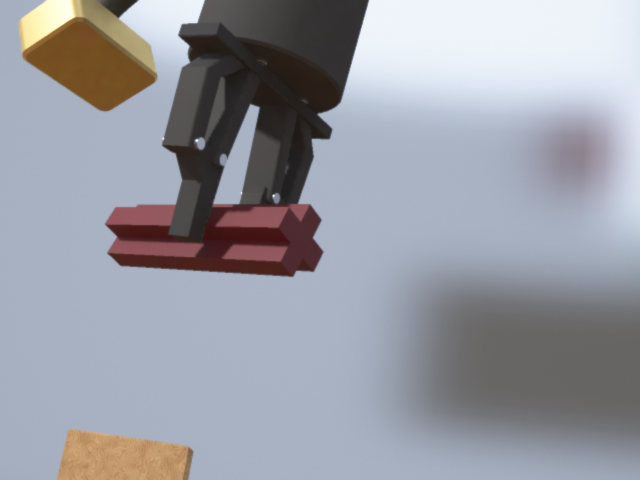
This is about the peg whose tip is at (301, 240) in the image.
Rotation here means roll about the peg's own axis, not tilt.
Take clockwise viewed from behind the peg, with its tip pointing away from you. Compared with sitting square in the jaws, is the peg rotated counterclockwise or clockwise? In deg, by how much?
18° counterclockwise
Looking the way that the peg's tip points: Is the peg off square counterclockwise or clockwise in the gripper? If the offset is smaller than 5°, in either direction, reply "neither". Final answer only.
Counterclockwise
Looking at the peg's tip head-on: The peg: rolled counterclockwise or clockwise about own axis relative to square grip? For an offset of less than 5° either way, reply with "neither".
Clockwise
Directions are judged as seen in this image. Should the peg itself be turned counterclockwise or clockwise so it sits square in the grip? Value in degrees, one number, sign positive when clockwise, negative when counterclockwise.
-18
